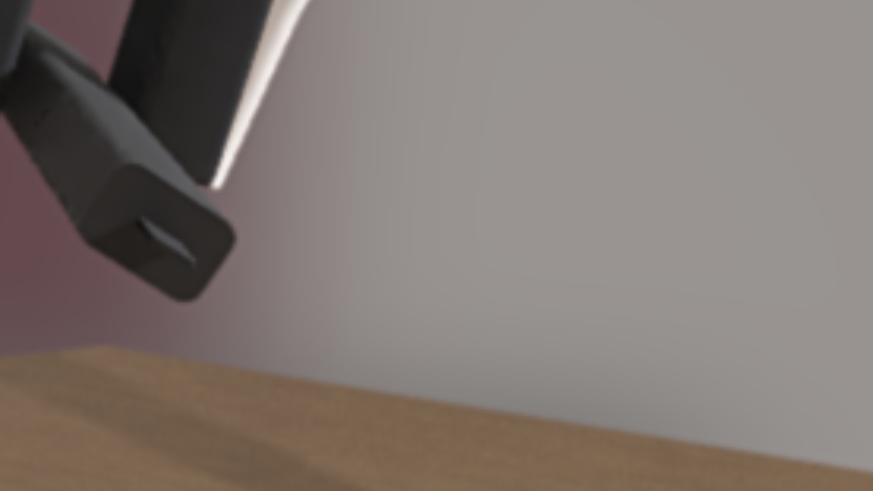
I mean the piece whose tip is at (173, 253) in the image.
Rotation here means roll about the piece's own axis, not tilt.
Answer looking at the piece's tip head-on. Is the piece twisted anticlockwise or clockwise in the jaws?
clockwise
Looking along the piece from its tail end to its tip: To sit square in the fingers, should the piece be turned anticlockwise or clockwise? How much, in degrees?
17° clockwise
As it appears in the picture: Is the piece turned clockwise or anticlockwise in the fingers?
clockwise
